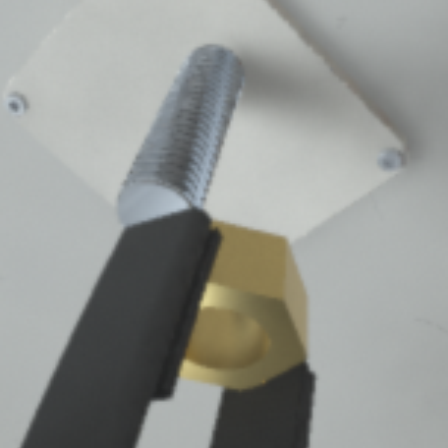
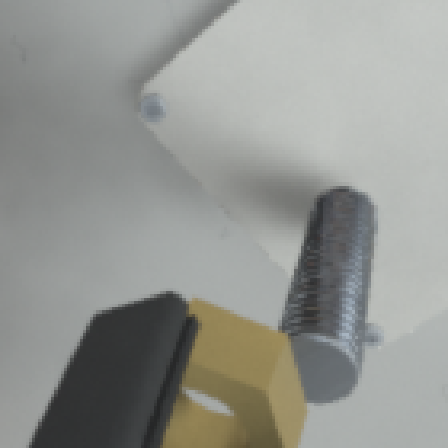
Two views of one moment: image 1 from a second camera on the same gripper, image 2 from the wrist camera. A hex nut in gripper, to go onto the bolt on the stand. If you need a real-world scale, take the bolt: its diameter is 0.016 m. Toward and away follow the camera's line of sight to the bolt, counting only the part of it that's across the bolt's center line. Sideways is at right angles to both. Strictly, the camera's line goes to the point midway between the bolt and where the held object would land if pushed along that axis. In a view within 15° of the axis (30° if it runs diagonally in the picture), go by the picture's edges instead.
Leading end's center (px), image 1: x=224, y=277
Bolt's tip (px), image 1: x=155, y=216
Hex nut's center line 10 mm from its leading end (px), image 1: x=219, y=322
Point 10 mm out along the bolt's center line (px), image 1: x=141, y=254
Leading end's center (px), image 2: x=220, y=375
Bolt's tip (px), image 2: x=313, y=373
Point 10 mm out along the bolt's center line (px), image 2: x=305, y=413
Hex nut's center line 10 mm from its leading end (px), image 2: x=201, y=416
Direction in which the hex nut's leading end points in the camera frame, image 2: [0.10, -0.40, 0.91]
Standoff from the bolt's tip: 8.7 mm
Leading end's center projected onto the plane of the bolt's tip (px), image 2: x=232, y=341
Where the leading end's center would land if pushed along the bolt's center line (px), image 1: x=232, y=243

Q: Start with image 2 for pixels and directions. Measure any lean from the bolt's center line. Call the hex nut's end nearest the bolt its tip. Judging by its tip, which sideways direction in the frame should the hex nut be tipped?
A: Left

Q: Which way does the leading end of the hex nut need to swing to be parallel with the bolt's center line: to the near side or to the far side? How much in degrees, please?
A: 2° to the near side
